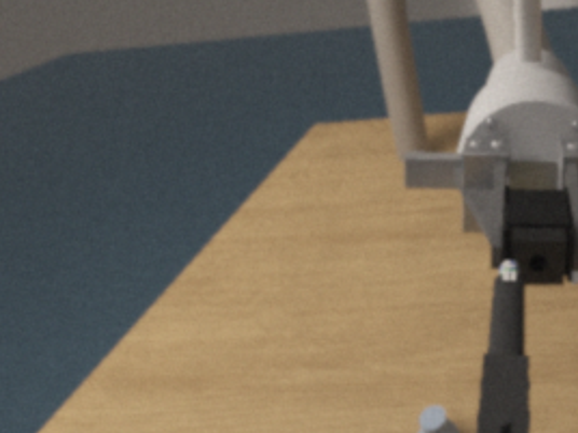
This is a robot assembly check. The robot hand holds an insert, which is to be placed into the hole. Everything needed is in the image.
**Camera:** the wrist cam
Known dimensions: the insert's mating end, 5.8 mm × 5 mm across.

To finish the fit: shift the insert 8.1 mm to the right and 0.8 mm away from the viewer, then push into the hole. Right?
Not yet. Roll the insert 2° anticlockwise, as seen from its tail end. Then make that move, and push it straight in.
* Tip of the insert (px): (509, 268)
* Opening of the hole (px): (538, 263)
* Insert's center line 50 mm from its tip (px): (503, 422)
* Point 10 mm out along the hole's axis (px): (539, 284)
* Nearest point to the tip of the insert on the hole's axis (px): (538, 270)
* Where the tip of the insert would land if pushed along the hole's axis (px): (510, 261)
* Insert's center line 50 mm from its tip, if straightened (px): (504, 422)
